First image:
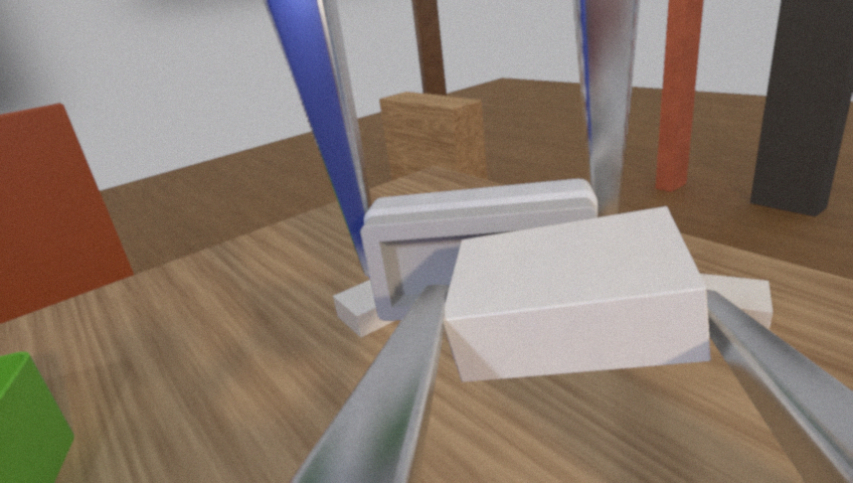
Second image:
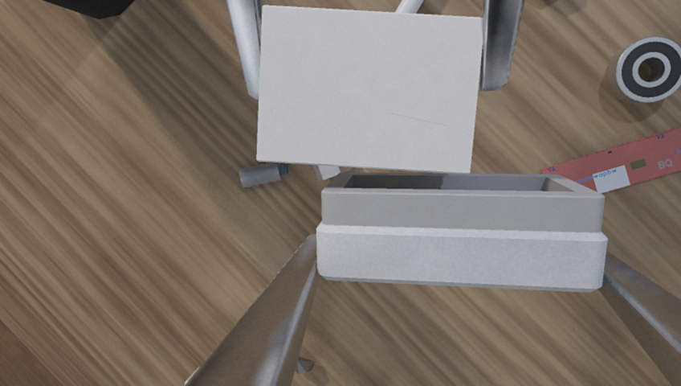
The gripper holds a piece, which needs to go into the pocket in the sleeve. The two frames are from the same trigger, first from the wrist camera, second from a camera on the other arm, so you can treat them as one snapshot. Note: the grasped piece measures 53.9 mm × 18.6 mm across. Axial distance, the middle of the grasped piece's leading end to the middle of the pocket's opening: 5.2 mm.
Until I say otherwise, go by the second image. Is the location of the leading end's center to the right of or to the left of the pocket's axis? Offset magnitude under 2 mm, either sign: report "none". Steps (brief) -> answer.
Leading end at [361, 165], pocket at [450, 182]
Gap along the axis ≈ 5.2 mm
Pushed straight in, it lands at [361, 184]
Its miss has a component of 88.4 px to the left
Scale that way ≈ 3.63 px/mm
Offset = 88.4 / 3.63 = 24.4 mm
Answer: Left
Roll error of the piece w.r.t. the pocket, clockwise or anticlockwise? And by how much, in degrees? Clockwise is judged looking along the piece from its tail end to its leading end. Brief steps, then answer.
Across its leading end, its midline runs from [263, 159] to [460, 172]
Matched to the pocket, that would run from [266, 159] to [462, 172]
So it's rolled about 7° anticlockwise
Answer: Anticlockwise, 7°
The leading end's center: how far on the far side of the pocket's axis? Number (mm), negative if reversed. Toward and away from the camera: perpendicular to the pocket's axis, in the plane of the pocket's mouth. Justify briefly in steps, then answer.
The second image: leading end at [361, 165], pocket at [450, 182]
The first image: leading end at [564, 253], pocket at [479, 268]
Let g be the gap along the axis, d the offset away from the second image's camera, and s the offset to the right in the second image
s ≈ -24.4 mm
In the second image it looks 3.7 mm out along the axis: 0.98 g + 0.17 d + 0.02 s = 3.7
In the first image it looks -6.8 mm out along the axis: 0.44 g + 0.88 d + 0.17 s = -6.8
Solving: g = 5.3 mm, d = -5.6 mm
Answer: -5.6
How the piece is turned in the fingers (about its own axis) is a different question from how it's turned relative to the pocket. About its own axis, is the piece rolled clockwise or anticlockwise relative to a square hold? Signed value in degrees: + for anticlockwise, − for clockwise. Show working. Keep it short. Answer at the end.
Across its leading end, its midline runs from [263, 159] to [460, 172]
Square in the fingers, that would run from [270, 159] to [463, 173]
So it's rolled about 13° anticlockwise
Answer: 13
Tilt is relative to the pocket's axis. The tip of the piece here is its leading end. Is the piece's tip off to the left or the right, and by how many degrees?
The left, 3°
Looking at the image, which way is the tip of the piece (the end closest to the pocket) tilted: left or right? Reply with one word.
left
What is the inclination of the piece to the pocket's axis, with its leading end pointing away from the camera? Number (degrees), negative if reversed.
-5
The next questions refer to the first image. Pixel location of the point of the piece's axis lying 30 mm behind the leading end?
[569, 318]
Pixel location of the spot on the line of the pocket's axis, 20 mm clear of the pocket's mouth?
[475, 301]
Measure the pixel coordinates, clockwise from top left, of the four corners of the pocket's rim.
[379, 241], [577, 225], [580, 295], [391, 306]
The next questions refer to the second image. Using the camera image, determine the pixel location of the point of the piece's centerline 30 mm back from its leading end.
[369, 52]
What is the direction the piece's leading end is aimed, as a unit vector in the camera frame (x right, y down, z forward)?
[-0.06, 0.99, 0.12]
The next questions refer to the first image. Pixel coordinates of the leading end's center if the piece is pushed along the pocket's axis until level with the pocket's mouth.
[562, 245]
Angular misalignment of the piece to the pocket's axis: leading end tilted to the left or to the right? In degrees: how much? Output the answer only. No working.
Right, 3°
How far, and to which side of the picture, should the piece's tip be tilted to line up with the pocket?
3° to the left
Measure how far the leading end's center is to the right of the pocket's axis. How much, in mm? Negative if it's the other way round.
24.3
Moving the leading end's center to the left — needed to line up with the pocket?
Yes
